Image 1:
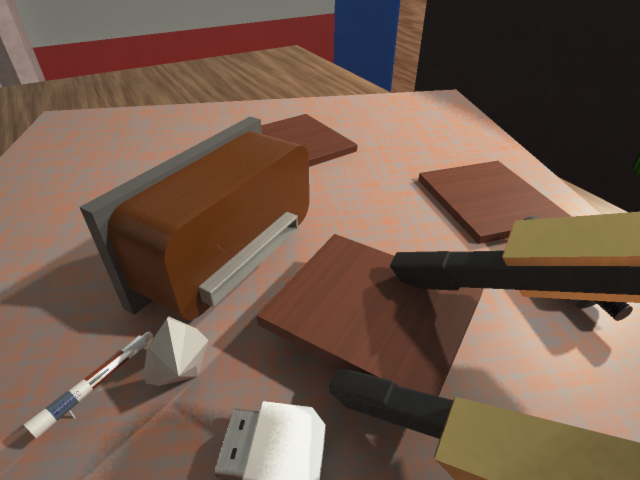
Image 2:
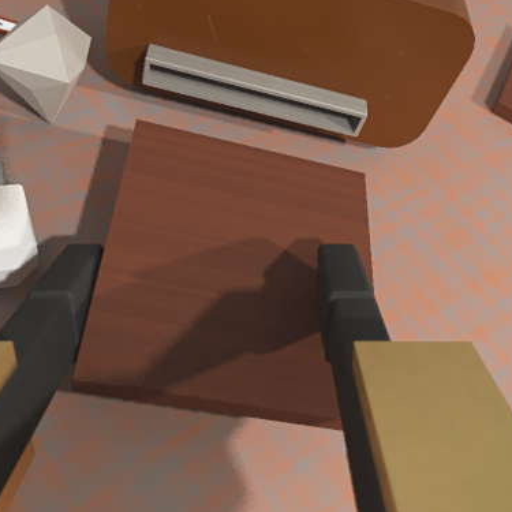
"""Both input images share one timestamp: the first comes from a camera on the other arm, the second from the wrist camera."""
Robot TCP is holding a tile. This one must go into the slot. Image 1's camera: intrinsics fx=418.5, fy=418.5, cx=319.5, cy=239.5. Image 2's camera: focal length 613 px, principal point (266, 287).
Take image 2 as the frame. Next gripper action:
It's lined up and straight, so guide it straight in.
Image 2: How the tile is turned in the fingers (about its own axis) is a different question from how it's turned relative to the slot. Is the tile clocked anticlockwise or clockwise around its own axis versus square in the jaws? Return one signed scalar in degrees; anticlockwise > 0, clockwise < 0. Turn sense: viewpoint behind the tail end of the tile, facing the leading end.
-15
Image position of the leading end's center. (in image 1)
(299, 274)
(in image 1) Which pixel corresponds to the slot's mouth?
(259, 257)
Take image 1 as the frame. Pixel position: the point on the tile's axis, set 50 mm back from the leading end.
(390, 313)
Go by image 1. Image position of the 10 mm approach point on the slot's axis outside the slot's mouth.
(274, 263)
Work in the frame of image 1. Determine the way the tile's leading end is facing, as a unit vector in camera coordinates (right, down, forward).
[-0.85, -0.33, 0.41]
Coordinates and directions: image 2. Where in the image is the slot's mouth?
(256, 100)
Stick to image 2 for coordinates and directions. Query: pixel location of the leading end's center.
(252, 154)
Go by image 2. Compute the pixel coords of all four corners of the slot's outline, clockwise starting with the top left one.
(149, 63), (361, 117), (353, 133), (147, 81)
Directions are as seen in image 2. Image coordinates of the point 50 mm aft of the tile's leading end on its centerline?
(242, 290)
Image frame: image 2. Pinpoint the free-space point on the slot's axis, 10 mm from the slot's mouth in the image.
(255, 120)
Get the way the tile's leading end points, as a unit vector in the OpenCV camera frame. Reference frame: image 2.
[0.04, -0.81, 0.58]
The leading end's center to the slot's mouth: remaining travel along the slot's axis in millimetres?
25.6 mm
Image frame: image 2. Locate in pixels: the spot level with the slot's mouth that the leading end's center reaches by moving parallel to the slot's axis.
(256, 100)
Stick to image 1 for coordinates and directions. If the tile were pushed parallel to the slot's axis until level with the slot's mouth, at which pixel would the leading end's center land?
(259, 257)
